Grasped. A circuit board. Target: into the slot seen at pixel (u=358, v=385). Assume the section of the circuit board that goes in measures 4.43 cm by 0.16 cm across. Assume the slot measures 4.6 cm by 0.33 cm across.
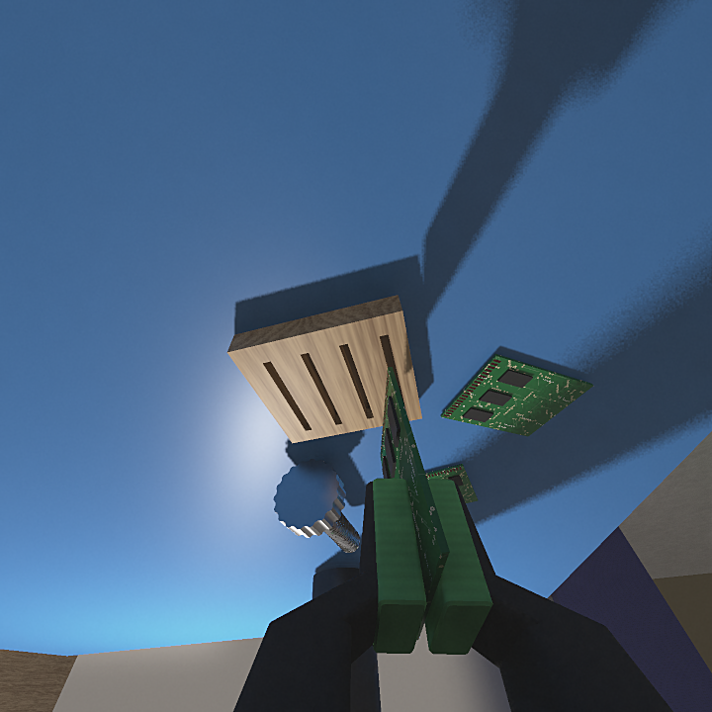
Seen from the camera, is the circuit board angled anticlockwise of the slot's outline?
No
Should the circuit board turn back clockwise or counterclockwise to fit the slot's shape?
counterclockwise
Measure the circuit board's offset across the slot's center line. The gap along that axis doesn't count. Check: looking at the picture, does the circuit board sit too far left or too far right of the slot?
Too far right
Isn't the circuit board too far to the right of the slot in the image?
Yes
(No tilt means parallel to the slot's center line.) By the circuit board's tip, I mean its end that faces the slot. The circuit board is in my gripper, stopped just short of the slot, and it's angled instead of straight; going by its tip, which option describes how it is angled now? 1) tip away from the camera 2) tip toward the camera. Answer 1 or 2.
1
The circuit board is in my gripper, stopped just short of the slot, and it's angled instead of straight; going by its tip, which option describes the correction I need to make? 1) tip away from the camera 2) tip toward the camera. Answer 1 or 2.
2
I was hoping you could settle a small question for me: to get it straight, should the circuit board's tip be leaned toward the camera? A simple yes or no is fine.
Yes
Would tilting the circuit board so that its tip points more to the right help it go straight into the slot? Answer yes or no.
yes
